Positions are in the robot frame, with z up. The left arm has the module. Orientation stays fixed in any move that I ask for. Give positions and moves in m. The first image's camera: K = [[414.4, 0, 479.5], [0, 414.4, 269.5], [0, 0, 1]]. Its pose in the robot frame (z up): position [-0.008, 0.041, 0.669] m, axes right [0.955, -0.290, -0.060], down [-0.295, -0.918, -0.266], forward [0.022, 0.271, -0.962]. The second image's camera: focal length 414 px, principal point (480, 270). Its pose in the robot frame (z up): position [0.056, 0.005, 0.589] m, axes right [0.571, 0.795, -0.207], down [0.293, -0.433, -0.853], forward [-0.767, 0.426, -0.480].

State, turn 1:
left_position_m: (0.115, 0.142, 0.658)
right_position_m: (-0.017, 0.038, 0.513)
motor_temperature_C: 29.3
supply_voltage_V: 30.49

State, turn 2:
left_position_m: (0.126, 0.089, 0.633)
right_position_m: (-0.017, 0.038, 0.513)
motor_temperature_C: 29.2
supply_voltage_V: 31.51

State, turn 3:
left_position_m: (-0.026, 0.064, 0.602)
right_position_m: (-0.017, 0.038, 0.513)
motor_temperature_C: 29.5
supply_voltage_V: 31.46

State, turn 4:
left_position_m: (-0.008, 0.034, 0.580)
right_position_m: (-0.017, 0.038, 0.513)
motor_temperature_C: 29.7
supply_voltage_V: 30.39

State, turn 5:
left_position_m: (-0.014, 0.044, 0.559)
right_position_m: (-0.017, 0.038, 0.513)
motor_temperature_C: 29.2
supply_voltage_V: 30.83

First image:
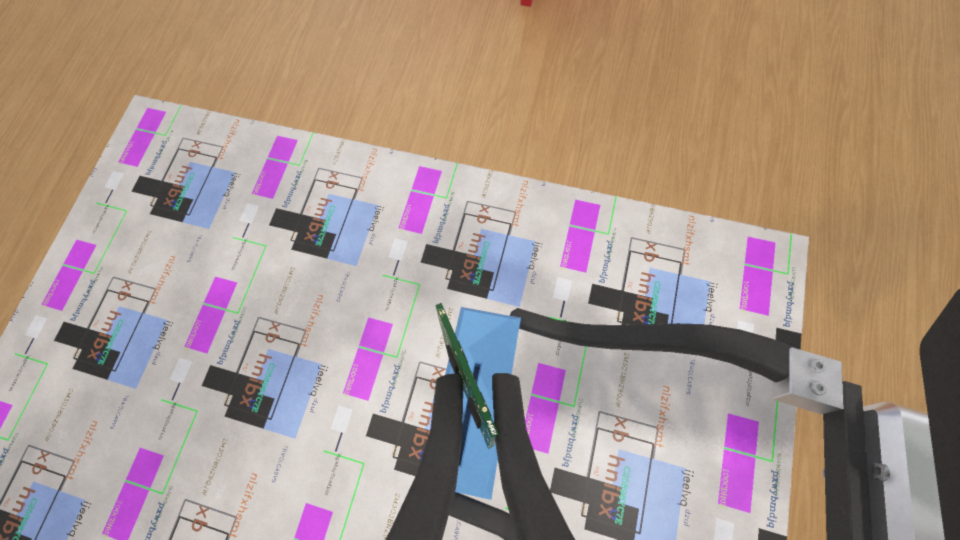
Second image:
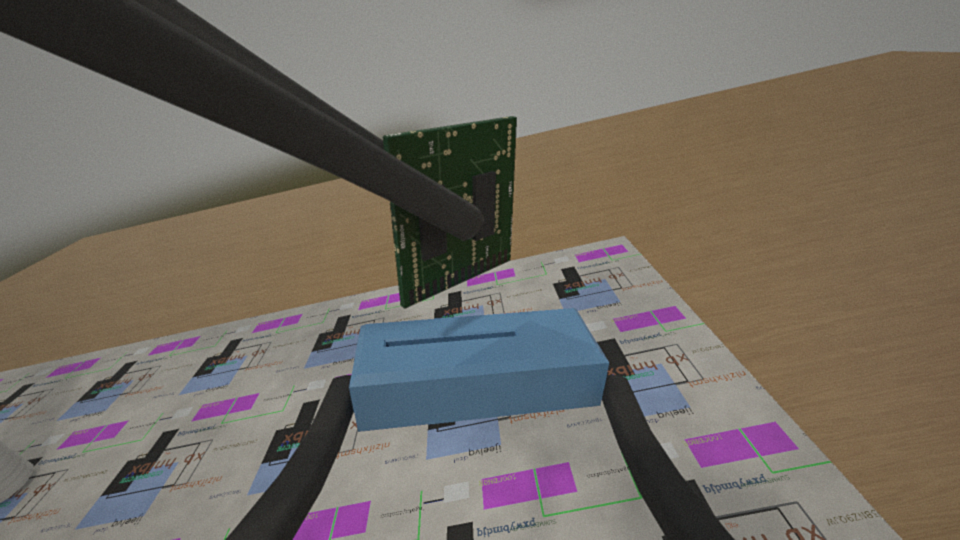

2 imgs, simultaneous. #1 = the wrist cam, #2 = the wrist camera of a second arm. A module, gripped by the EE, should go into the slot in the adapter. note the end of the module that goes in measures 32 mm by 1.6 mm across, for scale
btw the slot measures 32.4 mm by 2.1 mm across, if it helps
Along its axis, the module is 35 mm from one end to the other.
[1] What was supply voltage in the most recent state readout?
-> 30.83 V

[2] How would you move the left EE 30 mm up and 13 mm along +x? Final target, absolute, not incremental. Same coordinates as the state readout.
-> (-0.001, 0.044, 0.589)
